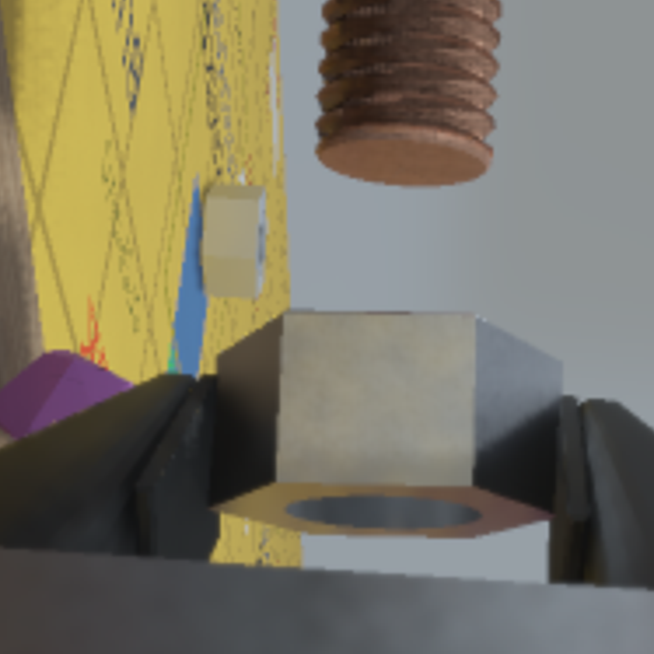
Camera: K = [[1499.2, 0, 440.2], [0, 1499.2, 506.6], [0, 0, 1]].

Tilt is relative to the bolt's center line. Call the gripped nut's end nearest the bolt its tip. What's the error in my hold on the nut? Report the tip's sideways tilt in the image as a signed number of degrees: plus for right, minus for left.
-2°

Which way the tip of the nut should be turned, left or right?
It should be turned to the right.

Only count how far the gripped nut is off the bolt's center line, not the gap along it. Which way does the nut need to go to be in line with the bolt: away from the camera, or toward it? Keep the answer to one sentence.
It needs to go away from the camera.

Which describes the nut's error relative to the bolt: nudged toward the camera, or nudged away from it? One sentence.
It's nudged toward the camera.

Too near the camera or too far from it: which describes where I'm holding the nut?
Too near the camera.

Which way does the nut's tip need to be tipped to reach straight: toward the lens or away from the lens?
Toward the lens, by 7°.

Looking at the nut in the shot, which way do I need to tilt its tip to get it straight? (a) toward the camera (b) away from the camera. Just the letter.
a
